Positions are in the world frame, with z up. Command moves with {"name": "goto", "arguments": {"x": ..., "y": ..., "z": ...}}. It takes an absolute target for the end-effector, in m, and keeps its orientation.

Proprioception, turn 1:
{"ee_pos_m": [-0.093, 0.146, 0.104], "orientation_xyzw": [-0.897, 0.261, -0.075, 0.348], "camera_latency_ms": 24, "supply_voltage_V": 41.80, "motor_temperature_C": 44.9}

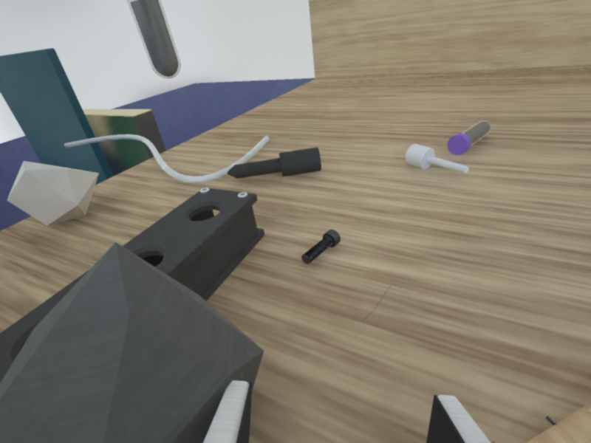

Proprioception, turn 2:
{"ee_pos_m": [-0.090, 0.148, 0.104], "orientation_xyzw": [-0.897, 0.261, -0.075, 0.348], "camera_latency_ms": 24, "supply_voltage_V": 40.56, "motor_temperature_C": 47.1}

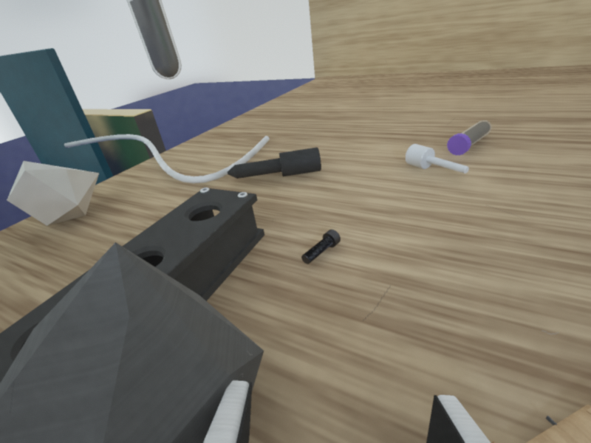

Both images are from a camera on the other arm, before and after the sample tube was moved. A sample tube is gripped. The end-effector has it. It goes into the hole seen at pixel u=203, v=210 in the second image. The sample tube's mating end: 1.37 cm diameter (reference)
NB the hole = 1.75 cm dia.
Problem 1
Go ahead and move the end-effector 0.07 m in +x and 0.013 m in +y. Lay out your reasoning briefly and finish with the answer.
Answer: Now at [-0.090, 0.148, 0.104]
Move by [0.070, 0.013, 0.000]
x: -0.090 + 0.070 = -0.020
y: 0.148 + 0.013 = 0.161
z: 0.104 + 0.000 = 0.104
=> {"name": "goto", "arguments": {"x": -0.020, "y": 0.161, "z": 0.104}}

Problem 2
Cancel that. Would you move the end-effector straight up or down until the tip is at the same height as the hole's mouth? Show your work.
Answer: Now at [-0.090, 0.148, 0.104]
Move by [0.000, 0.000, -0.066]
x: -0.090 + 0.000 = -0.090
y: 0.148 + 0.000 = 0.148
z: 0.104 - 0.066 = 0.038
=> {"name": "goto", "arguments": {"x": -0.090, "y": 0.148, "z": 0.038}}
